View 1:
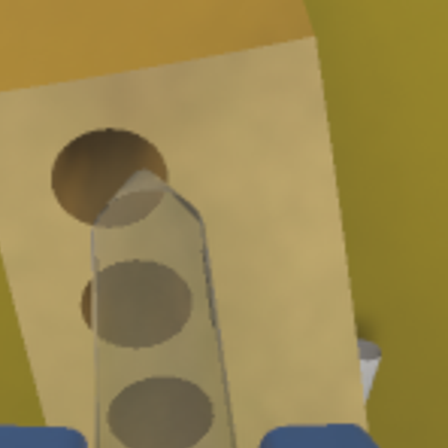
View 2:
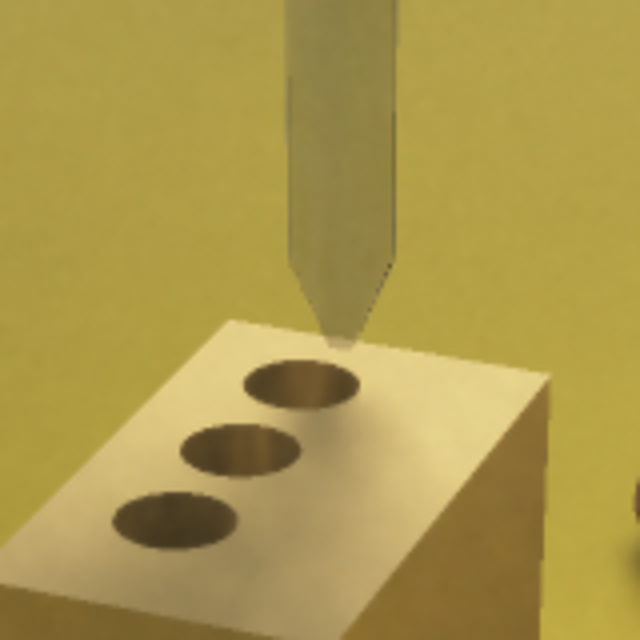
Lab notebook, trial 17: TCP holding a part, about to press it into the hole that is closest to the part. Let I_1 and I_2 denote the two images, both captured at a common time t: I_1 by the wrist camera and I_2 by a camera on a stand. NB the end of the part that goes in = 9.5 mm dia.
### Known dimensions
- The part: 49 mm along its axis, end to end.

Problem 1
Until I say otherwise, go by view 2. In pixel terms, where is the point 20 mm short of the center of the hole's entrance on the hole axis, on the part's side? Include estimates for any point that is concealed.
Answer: [301, 175]
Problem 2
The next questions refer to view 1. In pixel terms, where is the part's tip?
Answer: [143, 180]
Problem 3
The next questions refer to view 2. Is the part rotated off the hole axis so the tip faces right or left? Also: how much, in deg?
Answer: right, 0.4 degrees
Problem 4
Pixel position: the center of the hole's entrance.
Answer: [301, 384]
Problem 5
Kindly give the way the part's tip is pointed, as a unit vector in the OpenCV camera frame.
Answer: [-0.01, 0.79, 0.61]
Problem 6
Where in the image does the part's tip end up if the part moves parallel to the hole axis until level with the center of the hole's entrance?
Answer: [341, 383]
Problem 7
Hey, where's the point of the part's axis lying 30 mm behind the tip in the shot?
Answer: [341, 28]
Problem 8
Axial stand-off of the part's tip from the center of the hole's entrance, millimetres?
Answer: 3.9 mm
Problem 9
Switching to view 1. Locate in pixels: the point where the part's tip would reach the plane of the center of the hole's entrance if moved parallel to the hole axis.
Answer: [142, 159]
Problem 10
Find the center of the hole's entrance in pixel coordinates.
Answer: [109, 179]
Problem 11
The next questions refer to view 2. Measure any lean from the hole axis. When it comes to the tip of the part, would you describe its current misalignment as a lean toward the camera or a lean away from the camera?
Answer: Away
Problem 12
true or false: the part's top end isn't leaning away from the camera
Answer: true
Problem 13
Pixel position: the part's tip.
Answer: [341, 344]
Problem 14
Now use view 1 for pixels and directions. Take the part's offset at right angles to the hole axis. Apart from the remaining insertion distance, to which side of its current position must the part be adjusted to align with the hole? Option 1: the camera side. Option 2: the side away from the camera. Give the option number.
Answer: 2
